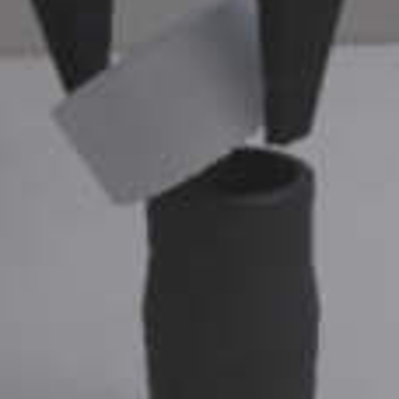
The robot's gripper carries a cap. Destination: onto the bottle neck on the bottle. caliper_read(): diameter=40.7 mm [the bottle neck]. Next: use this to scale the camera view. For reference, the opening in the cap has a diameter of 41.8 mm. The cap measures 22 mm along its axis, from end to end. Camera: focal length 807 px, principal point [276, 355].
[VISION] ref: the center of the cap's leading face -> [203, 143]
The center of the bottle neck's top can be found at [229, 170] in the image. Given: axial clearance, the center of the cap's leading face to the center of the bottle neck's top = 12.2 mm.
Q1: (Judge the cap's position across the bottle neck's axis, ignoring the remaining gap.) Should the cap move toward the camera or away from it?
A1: away
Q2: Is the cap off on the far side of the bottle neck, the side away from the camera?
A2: No
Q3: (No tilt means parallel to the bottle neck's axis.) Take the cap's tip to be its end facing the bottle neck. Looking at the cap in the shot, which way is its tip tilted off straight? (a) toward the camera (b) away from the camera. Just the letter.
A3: a
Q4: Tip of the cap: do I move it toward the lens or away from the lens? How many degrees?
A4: Away from the lens, 5°
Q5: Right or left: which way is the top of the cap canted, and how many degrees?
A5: Left, 31 degrees
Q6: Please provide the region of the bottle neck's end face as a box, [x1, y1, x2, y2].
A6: [146, 145, 311, 200]
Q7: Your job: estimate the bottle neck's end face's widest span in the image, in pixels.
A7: 165 px
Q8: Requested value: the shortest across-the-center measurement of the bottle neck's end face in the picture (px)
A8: 55 px
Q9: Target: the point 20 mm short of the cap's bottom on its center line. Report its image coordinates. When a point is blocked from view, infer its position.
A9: [148, 56]
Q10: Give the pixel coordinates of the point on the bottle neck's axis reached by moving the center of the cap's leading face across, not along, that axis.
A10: [228, 118]
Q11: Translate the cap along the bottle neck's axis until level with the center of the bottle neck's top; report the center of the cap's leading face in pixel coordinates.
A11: [204, 199]
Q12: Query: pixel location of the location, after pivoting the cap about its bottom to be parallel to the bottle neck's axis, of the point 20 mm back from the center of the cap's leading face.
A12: [200, 42]
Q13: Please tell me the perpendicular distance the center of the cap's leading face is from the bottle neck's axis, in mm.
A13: 19 mm
